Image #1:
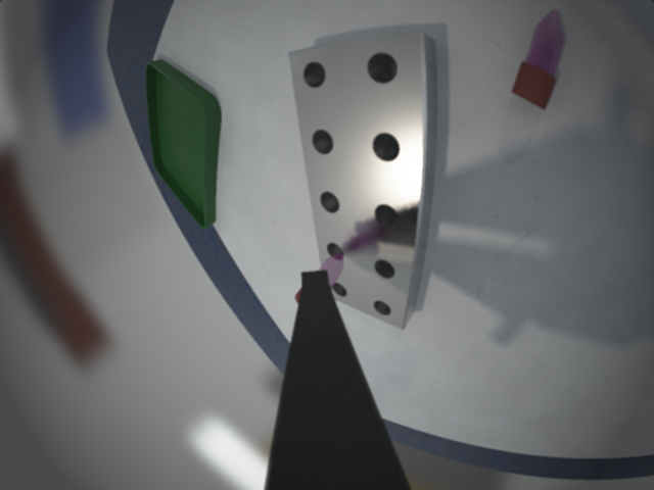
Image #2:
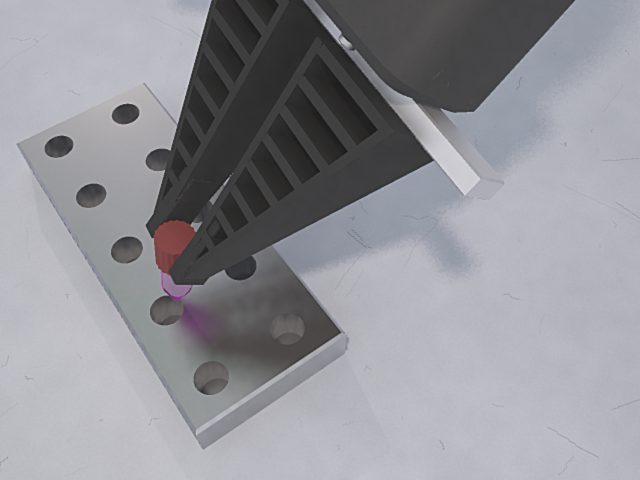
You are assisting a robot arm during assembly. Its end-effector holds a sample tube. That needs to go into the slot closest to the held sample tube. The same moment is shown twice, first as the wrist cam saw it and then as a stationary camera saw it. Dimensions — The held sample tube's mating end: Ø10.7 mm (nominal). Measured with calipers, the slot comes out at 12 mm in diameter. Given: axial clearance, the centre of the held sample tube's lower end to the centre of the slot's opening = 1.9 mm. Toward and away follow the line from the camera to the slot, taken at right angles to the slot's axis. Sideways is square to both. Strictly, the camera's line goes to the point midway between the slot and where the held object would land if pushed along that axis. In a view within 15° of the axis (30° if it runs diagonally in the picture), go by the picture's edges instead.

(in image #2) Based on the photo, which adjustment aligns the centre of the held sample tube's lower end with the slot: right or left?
Left
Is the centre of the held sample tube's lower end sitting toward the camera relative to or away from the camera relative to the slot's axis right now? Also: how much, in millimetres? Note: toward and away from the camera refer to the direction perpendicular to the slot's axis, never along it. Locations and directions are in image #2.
Away, 1.8 mm
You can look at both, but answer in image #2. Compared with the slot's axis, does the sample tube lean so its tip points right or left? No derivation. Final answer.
Left
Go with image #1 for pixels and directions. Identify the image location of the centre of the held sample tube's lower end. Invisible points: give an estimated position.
(341, 255)
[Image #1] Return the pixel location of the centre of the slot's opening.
(335, 251)
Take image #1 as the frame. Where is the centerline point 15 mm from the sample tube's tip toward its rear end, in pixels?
(328, 272)
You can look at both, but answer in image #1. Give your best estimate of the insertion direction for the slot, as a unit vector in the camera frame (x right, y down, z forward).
[0.59, -0.53, 0.60]
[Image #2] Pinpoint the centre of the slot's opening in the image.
(166, 310)
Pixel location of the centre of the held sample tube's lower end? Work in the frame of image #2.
(178, 297)
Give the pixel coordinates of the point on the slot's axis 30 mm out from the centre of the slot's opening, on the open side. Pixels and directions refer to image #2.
(149, 268)
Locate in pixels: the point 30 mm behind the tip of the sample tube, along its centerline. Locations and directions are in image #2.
(175, 249)
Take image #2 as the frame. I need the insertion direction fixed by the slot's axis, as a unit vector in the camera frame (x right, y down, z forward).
[0.01, 0.55, 0.84]
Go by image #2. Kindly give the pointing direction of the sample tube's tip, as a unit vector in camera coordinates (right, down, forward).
[-0.13, 0.60, 0.79]
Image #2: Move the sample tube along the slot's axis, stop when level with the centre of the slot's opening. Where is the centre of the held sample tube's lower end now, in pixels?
(179, 300)
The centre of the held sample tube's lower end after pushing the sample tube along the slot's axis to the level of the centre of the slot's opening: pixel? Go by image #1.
(343, 253)
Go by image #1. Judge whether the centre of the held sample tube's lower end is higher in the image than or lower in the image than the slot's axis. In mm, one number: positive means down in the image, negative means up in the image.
3.8
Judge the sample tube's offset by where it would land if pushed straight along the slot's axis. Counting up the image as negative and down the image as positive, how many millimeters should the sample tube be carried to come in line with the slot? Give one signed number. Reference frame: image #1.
-3.8 mm
